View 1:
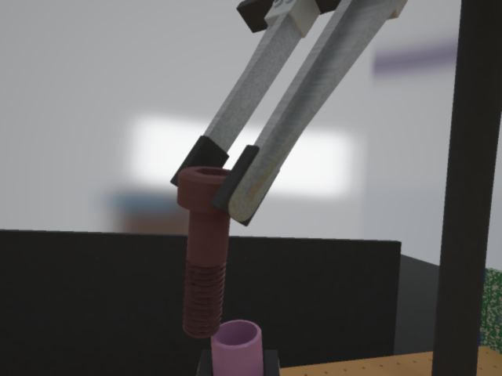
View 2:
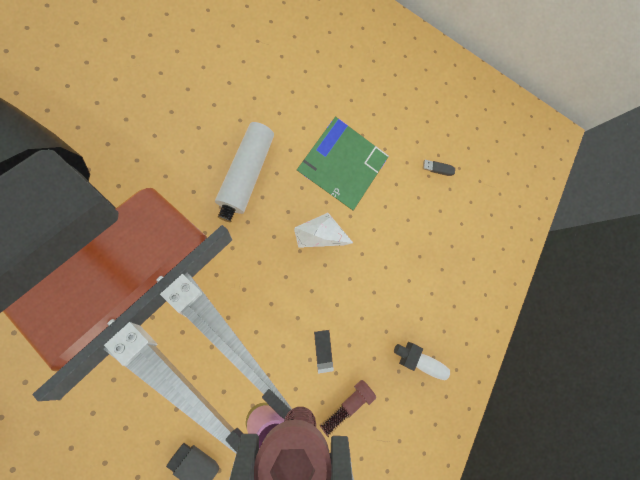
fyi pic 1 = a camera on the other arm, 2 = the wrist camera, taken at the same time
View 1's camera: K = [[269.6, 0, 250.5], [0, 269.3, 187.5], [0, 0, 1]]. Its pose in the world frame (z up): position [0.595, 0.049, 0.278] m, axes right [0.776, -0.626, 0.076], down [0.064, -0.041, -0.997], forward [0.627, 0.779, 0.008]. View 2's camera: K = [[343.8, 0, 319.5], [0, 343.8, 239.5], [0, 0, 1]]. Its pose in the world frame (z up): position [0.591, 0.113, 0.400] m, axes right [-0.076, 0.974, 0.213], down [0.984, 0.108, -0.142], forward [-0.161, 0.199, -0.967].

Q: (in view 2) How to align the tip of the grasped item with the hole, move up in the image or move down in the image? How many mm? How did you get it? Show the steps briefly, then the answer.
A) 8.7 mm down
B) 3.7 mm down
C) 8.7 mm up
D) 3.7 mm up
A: Tip at (300,423), hole at (274,443)
Gap along the axis ≈ 2.0 mm
Pushed straight in, it lands at (299,422)
Its miss has a component of 19.5 px up in the image
Scale that way ≈ 2.25 px/mm
Offset = 19.5 / 2.25 = 8.7 mm
Answer: A

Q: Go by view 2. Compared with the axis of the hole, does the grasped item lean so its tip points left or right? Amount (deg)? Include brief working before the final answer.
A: Tip at (300,423)
50 mm back along its center line: (295,455)
If it were straight, that would be at (331,455)
The difference has a component of 35.2 px left
At about 2.69 px/mm, that's 35.2 / 2.69 = 13.1 mm
Its rear end leans asin(13.1 / 50) = 15° that way, so its tip points right
Answer: right, 15°

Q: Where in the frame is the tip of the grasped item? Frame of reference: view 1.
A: (201,325)

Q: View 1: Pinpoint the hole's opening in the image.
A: (236,332)

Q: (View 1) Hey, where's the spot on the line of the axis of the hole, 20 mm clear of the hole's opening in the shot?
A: (233,283)

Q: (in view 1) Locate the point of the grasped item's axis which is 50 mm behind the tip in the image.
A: (210,212)

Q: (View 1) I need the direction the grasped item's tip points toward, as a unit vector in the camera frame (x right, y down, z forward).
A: [-0.11, 0.97, 0.23]

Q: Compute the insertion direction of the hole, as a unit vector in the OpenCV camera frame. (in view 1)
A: [0.06, 1.00, 0.02]

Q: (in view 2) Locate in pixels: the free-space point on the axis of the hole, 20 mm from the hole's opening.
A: (281,456)

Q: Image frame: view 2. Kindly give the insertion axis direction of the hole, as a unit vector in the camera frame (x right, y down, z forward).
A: [-0.28, 0.26, 0.93]

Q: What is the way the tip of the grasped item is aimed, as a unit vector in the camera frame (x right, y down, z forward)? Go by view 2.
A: [-0.02, 0.28, 0.96]

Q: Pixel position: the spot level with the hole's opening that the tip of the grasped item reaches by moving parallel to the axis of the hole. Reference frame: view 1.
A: (201,329)

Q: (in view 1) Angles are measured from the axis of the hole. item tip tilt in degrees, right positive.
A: -8

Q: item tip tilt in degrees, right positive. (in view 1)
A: -8

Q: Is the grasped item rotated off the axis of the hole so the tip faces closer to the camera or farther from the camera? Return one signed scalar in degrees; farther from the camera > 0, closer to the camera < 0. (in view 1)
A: +13
